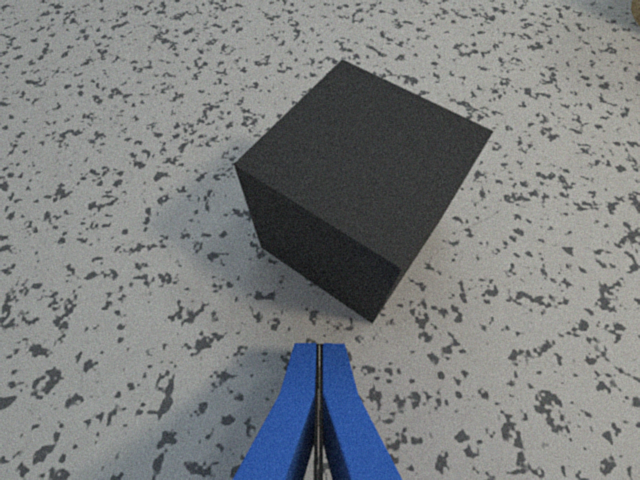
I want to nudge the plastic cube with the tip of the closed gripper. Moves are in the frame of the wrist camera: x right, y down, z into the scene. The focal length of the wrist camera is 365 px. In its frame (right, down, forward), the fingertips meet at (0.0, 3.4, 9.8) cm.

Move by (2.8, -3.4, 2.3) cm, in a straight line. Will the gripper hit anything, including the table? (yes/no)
yes

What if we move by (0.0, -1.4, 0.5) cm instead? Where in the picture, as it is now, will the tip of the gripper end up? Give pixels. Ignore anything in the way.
(319, 310)

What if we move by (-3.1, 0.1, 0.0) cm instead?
(205, 369)

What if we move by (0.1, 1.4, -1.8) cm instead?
(324, 456)

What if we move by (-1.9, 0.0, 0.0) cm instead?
(248, 365)

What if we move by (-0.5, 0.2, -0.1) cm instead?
(302, 375)
